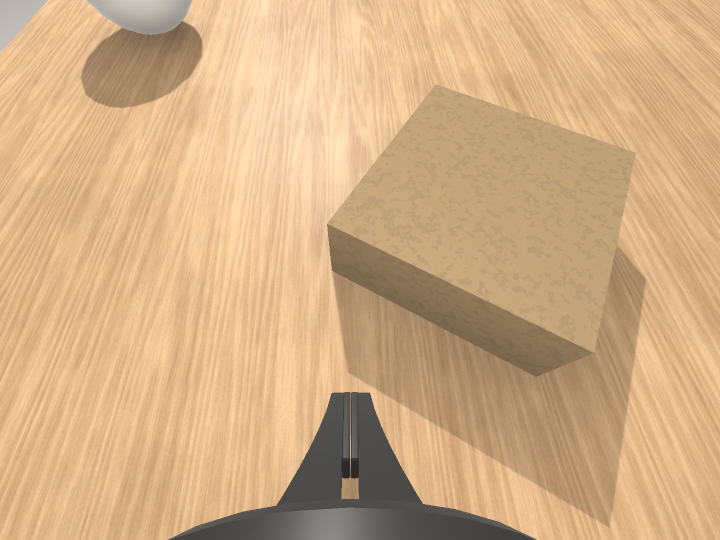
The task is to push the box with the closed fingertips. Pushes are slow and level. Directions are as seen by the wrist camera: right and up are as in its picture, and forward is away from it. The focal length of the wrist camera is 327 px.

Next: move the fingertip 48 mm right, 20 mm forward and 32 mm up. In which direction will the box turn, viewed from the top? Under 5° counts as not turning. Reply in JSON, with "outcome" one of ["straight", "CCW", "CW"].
{"outcome": "CCW"}

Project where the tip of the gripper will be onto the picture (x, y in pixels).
[482, 292]

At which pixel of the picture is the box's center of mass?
[479, 213]

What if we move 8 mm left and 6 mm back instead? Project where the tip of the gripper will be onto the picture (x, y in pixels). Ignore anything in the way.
[324, 409]

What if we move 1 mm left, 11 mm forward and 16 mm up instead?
[350, 341]

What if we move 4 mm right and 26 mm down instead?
[363, 483]
